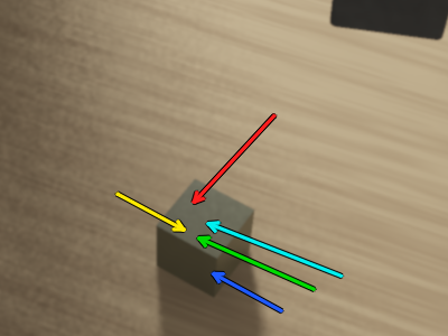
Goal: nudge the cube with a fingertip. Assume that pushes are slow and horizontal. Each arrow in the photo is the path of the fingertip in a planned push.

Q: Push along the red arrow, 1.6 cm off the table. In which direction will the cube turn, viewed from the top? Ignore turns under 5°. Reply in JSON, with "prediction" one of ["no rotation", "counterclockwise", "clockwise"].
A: {"prediction": "counterclockwise"}
